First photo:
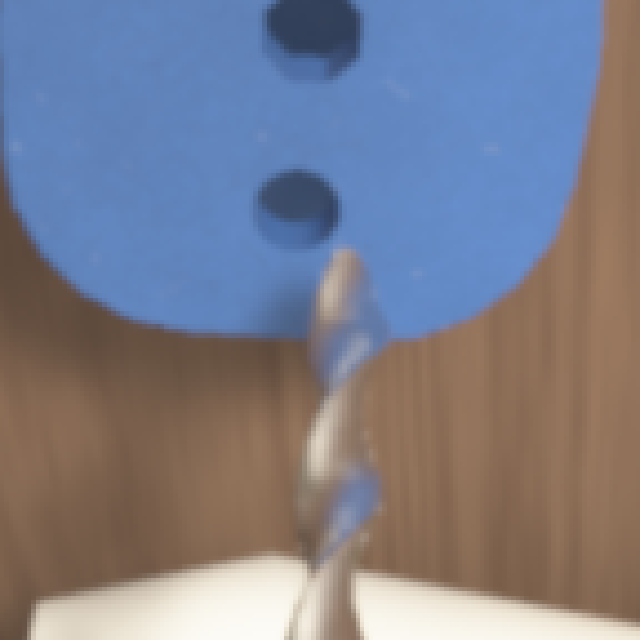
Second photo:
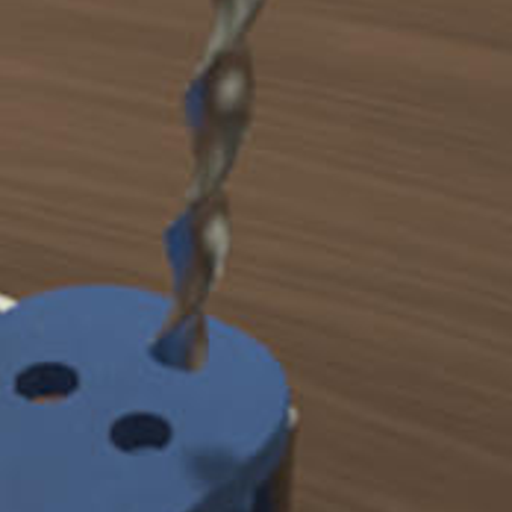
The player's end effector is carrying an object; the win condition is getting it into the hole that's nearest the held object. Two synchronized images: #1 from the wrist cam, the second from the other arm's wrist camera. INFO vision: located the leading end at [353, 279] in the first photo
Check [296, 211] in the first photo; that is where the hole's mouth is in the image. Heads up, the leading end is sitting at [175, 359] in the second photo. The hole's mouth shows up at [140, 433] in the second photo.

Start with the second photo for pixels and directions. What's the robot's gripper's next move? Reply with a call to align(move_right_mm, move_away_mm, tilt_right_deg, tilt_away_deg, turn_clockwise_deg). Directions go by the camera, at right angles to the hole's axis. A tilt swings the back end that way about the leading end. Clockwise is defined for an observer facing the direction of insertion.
align(-4.0, -2.5, -7, 10, 0)
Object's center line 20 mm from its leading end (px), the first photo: [341, 467]
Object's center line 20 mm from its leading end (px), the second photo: [199, 217]
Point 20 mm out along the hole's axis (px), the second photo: [134, 279]
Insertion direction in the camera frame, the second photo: [0.09, 0.79, 0.61]
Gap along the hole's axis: 8 mm
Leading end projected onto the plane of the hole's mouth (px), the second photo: [176, 417]
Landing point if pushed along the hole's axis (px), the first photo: [350, 230]
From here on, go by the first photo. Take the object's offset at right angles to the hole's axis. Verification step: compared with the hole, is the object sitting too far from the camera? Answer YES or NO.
YES
